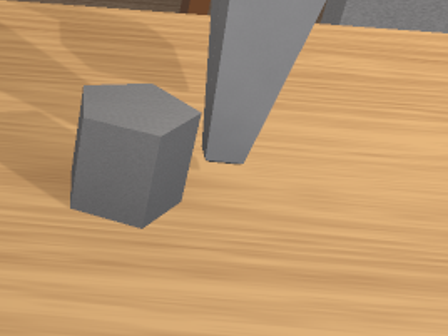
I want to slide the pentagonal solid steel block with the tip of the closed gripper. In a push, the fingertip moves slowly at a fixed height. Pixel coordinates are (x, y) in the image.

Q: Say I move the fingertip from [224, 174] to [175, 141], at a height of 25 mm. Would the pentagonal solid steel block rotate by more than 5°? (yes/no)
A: yes
